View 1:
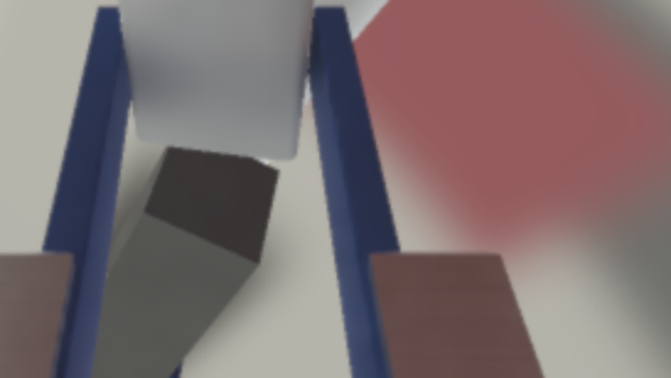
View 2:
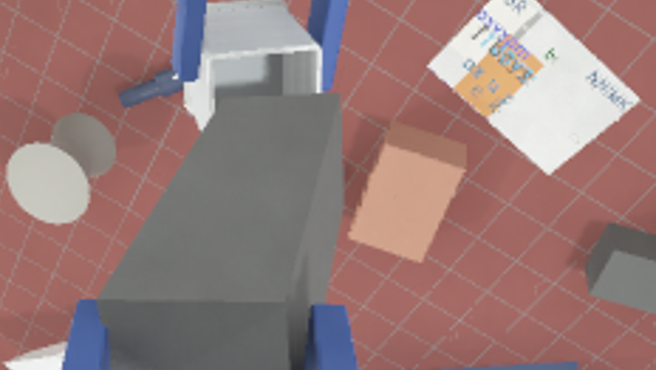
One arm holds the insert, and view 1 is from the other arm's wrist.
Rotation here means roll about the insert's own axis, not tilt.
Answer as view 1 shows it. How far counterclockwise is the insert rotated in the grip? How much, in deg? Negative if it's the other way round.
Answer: -7
